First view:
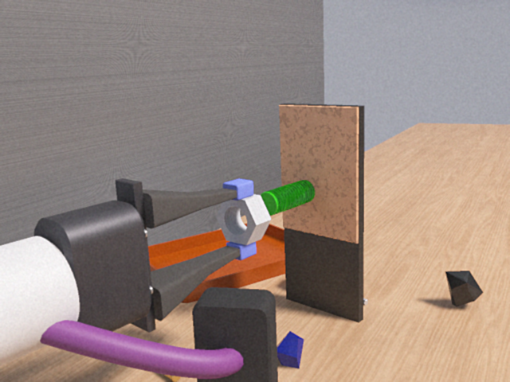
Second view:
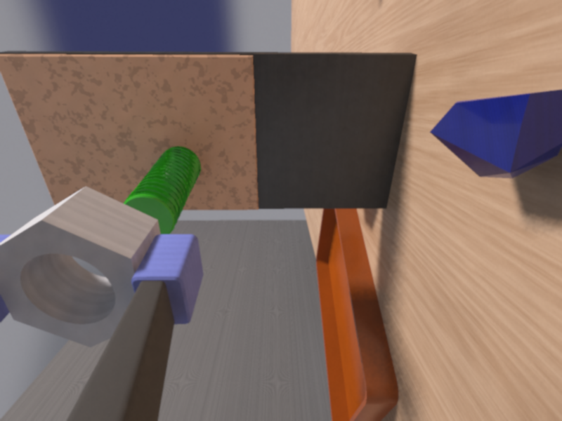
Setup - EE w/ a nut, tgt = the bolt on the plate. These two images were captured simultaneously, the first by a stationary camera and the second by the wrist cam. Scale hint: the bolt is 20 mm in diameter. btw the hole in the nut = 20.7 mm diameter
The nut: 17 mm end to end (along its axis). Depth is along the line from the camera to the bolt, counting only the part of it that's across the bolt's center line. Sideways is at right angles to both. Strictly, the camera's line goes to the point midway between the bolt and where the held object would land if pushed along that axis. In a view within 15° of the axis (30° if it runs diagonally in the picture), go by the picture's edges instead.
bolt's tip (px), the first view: (267, 204)
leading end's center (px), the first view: (250, 215)
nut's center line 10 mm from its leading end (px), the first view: (241, 218)
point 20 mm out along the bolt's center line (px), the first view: (249, 210)
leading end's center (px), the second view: (105, 248)
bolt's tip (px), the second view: (147, 219)
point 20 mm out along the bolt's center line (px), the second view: (125, 253)
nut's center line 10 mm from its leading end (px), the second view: (85, 271)
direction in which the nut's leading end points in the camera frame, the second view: [0.01, -0.47, 0.88]
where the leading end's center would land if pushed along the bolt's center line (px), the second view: (142, 196)
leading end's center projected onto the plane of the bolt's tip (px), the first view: (276, 206)
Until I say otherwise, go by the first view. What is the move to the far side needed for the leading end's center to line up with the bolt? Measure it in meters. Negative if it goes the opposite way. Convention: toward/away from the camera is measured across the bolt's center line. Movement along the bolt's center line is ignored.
0.0085
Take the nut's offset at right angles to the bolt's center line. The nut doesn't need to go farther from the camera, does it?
Yes, it does.
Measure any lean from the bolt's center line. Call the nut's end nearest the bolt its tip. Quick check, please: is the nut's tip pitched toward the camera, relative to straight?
No
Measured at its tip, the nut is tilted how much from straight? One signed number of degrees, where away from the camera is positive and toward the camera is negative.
+3°
